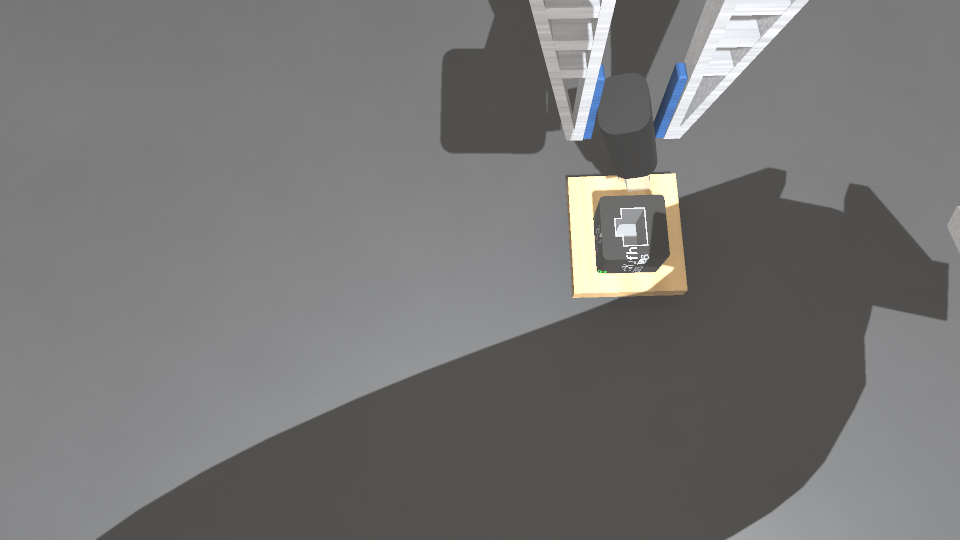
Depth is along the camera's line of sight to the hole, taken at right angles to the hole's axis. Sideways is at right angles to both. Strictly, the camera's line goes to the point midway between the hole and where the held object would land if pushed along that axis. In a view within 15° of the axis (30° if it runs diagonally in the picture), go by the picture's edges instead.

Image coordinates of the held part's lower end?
(637, 172)
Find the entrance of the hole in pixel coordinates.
(634, 226)
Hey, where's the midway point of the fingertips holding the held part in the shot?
(622, 132)
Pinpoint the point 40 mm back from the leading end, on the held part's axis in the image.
(624, 111)
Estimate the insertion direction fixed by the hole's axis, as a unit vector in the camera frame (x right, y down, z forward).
[0.05, 0.26, 0.96]
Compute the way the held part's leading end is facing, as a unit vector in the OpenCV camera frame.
[0.30, 0.22, 0.93]
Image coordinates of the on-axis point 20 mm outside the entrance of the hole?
(646, 204)
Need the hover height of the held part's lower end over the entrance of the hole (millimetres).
20.5 mm
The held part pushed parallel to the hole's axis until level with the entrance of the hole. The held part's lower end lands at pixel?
(625, 197)
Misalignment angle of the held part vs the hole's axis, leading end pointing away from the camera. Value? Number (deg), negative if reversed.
8.8
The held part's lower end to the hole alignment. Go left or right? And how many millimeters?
Right, 6.5 mm
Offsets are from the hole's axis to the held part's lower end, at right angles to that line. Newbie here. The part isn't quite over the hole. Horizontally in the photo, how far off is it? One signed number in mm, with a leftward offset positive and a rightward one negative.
+6.5 mm
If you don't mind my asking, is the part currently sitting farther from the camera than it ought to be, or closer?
farther
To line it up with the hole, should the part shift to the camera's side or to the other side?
the camera's side
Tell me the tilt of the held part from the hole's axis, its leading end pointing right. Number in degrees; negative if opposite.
12.0
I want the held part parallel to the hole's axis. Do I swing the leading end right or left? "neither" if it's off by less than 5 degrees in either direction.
Left
